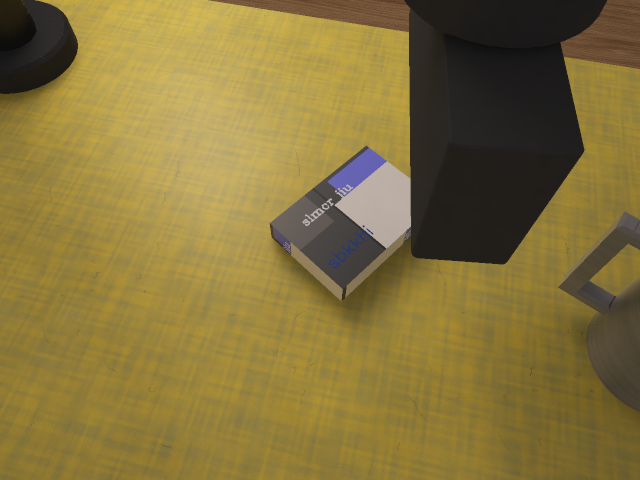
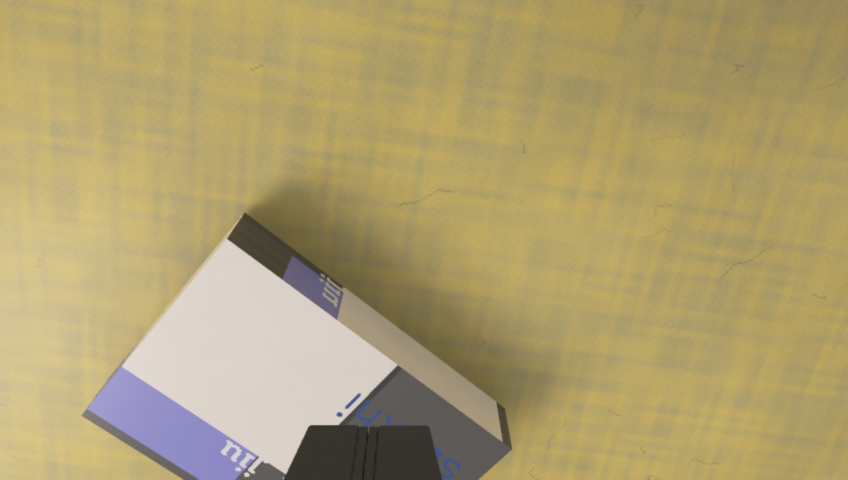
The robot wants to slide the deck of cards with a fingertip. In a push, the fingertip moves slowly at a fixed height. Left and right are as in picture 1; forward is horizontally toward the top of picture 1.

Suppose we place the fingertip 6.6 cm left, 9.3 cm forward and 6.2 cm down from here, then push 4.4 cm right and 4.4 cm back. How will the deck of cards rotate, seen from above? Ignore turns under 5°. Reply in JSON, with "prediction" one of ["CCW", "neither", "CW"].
{"prediction": "CW"}
